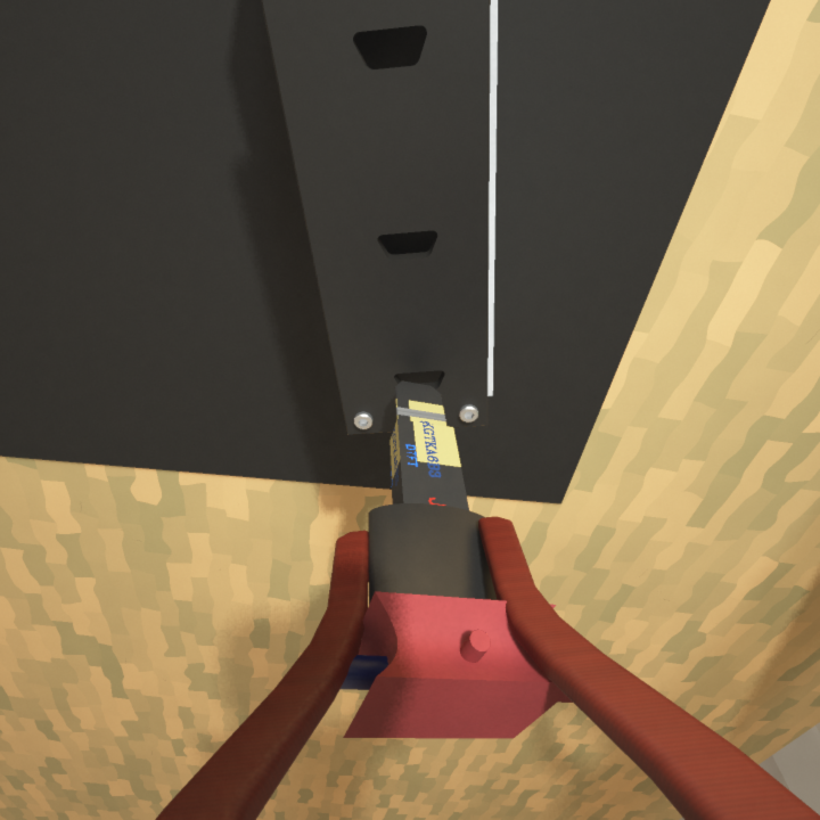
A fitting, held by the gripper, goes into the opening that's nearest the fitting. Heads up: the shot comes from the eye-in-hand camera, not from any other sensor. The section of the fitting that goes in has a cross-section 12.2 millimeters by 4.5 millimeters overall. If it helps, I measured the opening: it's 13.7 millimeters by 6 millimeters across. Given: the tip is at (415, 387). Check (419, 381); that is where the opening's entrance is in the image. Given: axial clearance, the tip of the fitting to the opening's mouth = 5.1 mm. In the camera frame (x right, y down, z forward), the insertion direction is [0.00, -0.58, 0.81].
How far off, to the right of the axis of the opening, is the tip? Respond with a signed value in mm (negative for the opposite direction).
-1.3
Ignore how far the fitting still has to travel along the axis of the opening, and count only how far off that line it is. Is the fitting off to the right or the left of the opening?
It's off to the left.
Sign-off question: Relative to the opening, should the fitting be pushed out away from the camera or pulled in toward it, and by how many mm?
Out away from the camera, 1.3 mm
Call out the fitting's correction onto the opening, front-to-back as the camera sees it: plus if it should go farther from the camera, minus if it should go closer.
+1.3 mm
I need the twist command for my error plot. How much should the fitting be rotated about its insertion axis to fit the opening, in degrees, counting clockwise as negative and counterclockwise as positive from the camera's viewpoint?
19.9°
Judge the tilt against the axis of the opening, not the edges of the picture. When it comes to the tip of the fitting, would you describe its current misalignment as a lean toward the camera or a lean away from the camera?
Toward
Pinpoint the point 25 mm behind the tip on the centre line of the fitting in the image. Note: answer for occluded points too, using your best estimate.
(423, 458)
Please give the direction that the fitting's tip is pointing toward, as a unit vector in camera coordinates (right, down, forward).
[-0.07, -0.66, 0.75]
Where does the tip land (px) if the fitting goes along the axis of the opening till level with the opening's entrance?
(415, 377)
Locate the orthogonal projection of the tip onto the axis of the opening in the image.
(420, 391)
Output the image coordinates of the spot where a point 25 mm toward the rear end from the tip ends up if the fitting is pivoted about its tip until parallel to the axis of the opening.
(416, 449)
